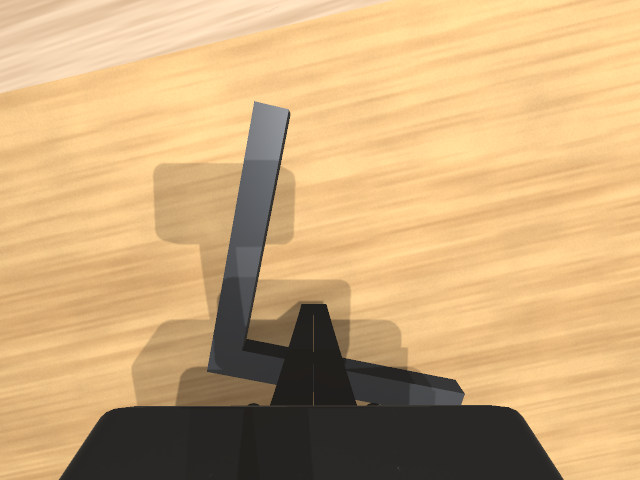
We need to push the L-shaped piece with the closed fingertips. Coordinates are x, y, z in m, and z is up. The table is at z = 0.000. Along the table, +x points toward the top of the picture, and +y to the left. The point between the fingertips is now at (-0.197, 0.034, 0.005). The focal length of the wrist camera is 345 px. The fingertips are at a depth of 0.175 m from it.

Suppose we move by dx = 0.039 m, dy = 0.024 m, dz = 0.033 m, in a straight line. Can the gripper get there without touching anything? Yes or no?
Yes
